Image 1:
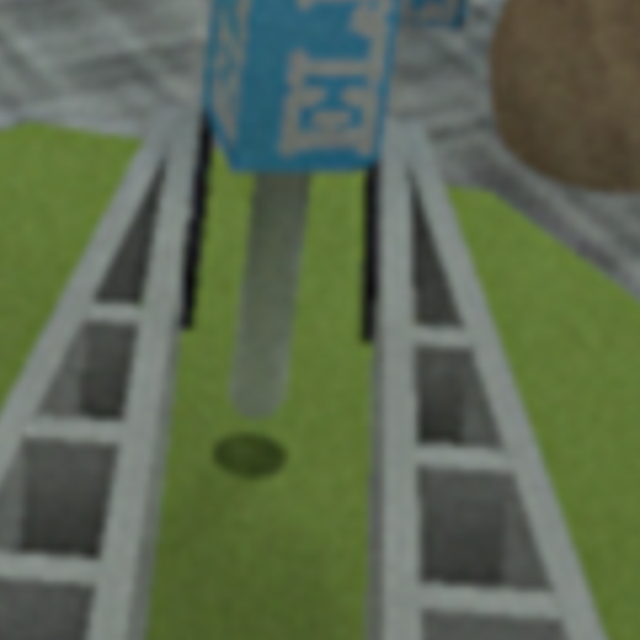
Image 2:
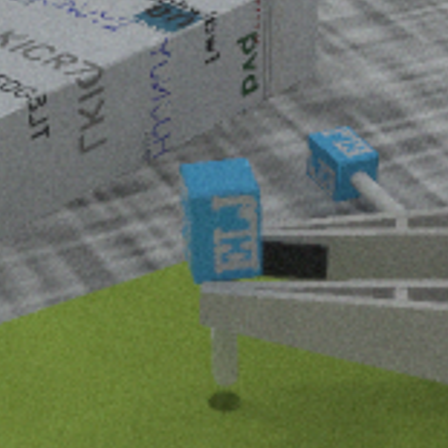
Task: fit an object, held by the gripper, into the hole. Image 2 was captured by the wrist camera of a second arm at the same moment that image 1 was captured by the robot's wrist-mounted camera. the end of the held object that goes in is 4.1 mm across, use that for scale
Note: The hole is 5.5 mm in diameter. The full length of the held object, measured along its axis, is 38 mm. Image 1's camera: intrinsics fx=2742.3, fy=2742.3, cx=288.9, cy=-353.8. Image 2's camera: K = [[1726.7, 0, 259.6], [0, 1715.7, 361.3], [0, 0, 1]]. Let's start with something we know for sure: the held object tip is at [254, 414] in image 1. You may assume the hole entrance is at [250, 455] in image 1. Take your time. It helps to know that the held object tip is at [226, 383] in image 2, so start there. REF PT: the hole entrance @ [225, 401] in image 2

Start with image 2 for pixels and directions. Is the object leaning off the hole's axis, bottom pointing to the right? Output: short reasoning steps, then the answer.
Bottom at [226, 383]
30 mm back along its center line: [220, 222]
If it were straight, that would be at [226, 225]
The difference has a component of 5.8 px to the left
At about 6.6 px/mm, that's 5.8 / 6.6 = 0.9 mm
Its top leans asin(0.9 / 30) = 2° that way, so its bottom points to the right
Final answer: yes
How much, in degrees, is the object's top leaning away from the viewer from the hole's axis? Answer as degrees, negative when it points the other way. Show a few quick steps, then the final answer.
If it were straight, the object would be seen about 54° from end-on
It's seen about 55° from end-on
Its top leans 55 - 54 = 1° away from the viewer, so its bottom points toward the viewer
Final answer: 1
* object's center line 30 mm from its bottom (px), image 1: [298, 43]
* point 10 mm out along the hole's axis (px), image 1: [260, 339]
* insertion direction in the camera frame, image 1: [-0.08, 0.94, 0.33]
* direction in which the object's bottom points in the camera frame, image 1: [-0.11, 0.95, 0.30]
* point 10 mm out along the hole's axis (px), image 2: [225, 351]
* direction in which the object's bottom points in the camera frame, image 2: [0.01, 0.83, 0.56]
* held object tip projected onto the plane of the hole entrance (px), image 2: [225, 401]
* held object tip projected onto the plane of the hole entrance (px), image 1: [250, 456]
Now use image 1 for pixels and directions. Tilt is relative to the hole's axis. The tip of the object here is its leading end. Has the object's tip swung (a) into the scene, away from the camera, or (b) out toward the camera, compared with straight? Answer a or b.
b
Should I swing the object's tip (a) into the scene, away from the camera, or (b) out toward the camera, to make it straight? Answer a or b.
a
